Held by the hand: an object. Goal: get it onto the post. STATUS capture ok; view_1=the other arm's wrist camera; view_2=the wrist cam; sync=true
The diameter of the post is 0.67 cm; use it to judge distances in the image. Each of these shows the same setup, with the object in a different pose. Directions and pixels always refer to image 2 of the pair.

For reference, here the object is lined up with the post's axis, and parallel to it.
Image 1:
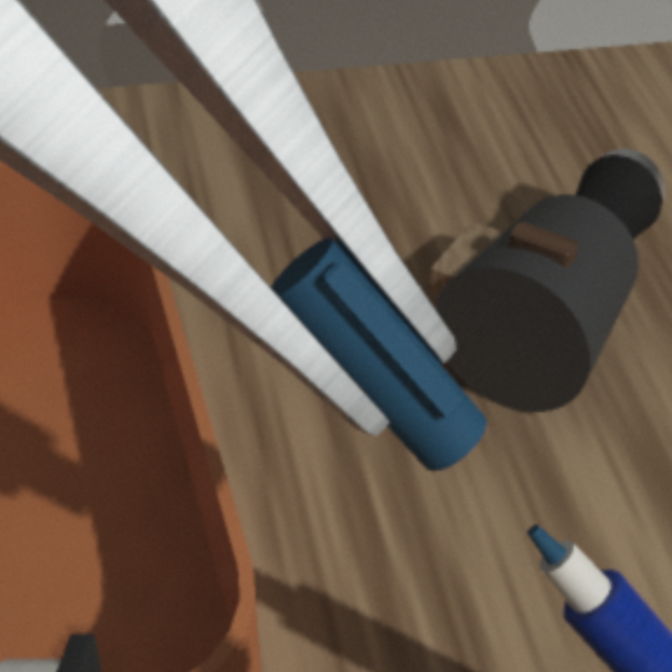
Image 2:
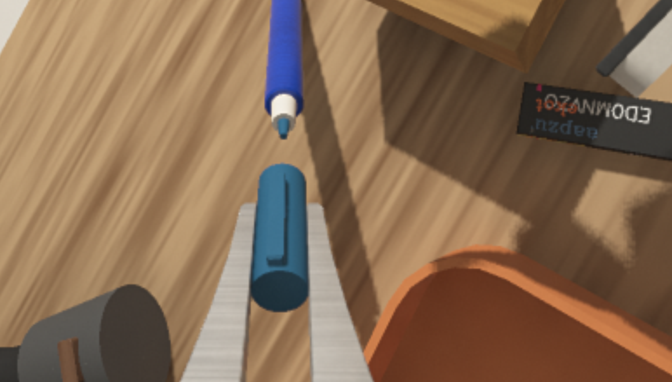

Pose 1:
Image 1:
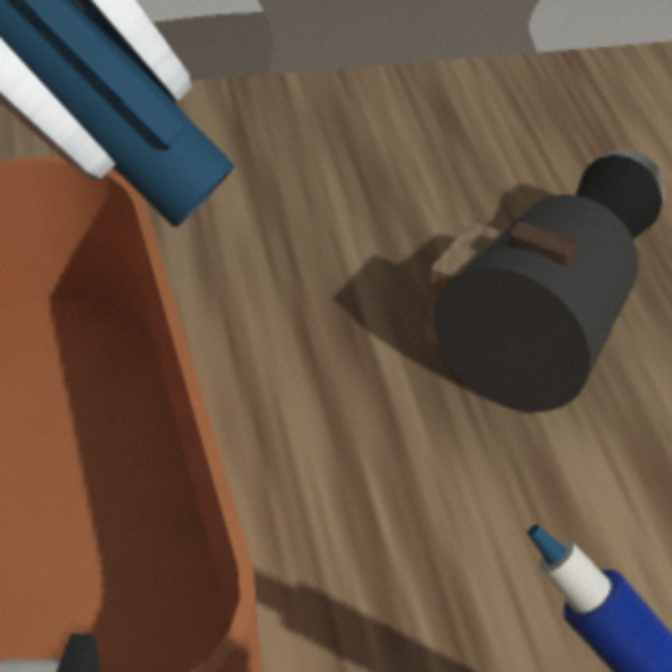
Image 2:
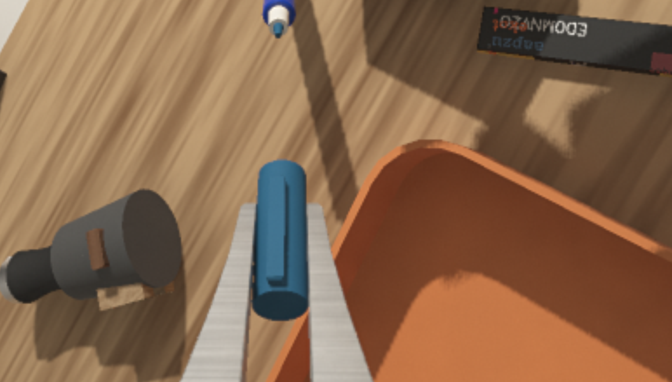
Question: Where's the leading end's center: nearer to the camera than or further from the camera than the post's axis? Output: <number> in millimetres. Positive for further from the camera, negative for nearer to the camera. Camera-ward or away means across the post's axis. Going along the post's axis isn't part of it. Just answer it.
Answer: 3.2
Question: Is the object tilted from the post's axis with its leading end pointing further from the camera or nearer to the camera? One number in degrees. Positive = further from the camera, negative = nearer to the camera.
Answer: -11

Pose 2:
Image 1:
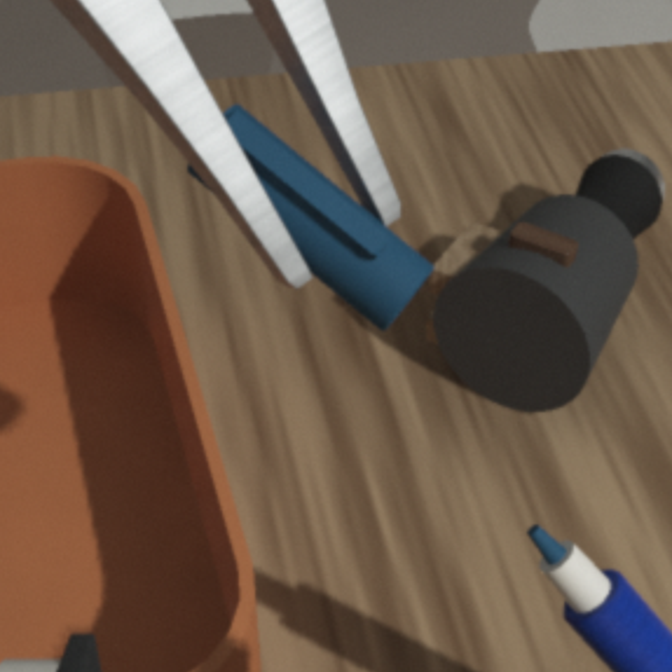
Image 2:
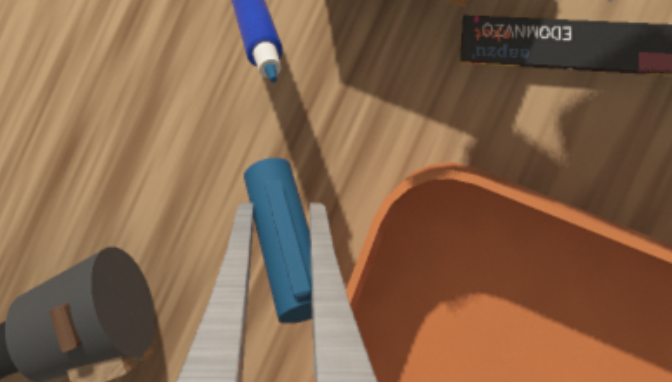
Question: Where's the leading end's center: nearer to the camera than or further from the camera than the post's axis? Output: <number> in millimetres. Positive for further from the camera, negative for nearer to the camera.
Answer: -2.0
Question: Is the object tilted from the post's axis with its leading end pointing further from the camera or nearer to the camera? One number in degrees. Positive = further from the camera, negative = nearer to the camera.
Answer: -21

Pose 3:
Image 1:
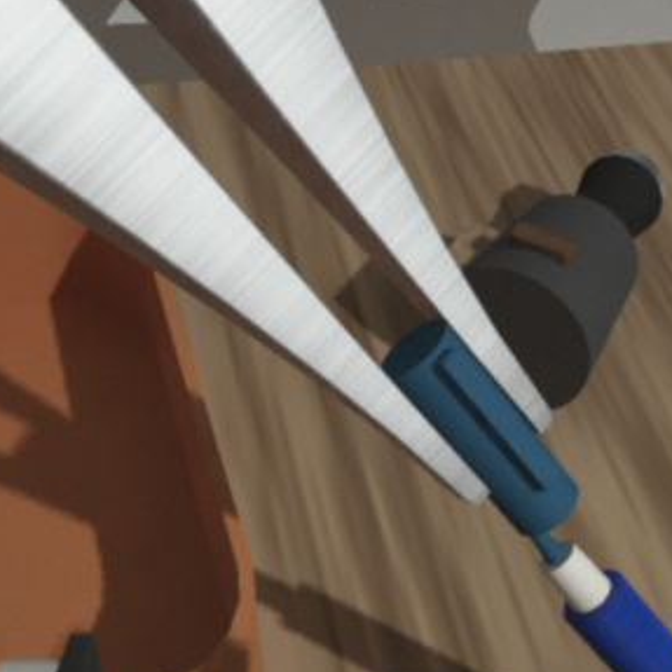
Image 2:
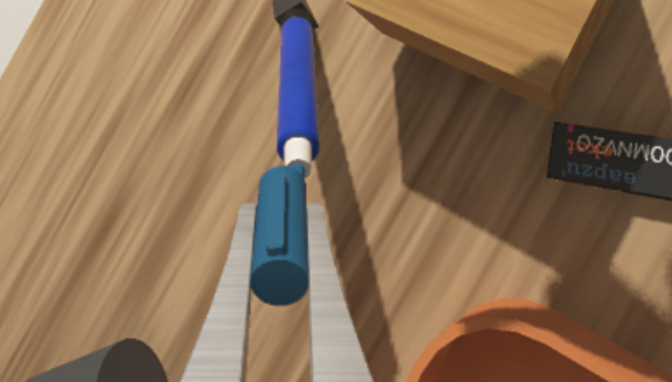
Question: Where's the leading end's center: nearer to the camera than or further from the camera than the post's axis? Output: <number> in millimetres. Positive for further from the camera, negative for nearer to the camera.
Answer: -0.1
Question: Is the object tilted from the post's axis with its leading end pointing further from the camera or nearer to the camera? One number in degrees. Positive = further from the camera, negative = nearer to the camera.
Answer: 3

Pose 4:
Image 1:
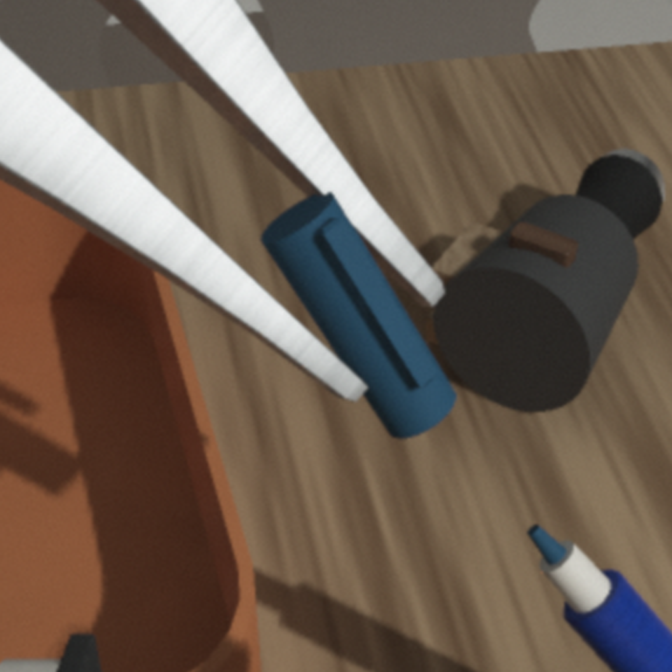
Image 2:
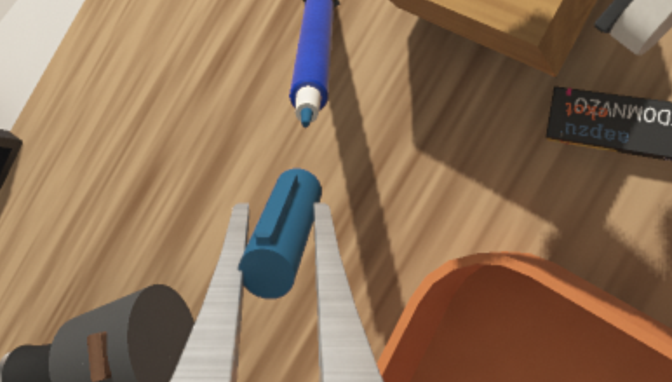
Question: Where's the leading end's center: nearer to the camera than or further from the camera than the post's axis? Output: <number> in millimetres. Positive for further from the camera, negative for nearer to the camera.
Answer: 3.7
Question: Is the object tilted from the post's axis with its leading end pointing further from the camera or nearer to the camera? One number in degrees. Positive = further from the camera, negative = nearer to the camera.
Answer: 5
